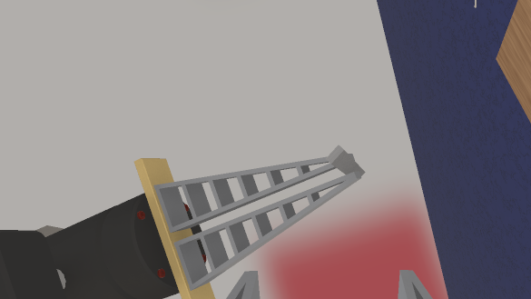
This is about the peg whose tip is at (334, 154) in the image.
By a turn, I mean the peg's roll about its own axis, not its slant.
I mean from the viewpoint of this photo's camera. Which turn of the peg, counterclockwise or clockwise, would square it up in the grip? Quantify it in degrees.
27° clockwise
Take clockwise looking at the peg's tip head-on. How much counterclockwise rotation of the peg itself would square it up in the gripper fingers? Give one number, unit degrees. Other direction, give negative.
-27
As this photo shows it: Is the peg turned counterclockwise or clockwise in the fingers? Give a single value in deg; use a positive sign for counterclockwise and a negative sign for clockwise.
27
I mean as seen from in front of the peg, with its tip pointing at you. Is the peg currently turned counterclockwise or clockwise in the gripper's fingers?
counterclockwise
